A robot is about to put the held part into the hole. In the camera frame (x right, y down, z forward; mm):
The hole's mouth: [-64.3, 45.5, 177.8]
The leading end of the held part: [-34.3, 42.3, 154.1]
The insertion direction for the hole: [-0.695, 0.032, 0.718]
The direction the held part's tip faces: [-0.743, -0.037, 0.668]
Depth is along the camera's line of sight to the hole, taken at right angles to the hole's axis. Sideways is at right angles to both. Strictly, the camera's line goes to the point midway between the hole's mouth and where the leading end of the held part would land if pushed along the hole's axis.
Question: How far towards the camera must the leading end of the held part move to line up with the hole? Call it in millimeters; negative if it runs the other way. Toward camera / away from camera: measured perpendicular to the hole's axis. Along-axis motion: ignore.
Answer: 3.7
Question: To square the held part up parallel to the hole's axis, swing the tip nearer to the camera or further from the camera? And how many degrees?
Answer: further, 5°
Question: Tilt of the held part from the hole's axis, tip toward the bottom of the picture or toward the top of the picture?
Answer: up
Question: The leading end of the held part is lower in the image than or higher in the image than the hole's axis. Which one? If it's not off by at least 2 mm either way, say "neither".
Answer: higher
